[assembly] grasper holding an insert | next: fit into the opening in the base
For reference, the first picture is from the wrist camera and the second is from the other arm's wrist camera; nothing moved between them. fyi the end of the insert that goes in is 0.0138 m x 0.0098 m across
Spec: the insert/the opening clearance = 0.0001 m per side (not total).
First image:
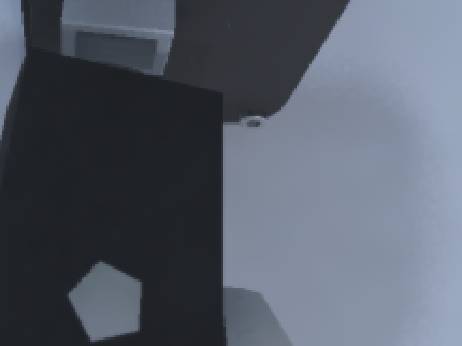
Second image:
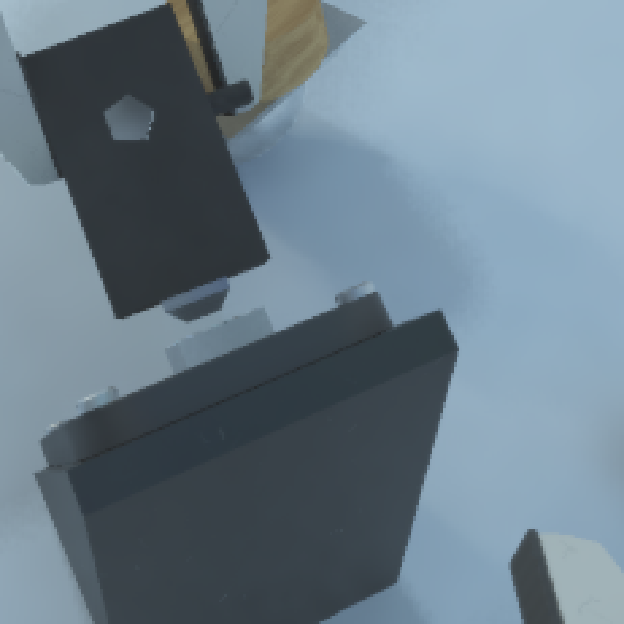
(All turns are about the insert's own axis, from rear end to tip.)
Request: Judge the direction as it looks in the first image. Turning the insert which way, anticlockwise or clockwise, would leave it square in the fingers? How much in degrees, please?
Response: Anticlockwise, 13 degrees
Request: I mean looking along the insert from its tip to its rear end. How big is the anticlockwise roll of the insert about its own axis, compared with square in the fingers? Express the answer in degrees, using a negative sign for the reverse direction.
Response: 13
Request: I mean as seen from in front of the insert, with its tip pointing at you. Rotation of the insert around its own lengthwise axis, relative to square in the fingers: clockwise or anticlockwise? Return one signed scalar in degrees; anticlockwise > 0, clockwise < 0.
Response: 13
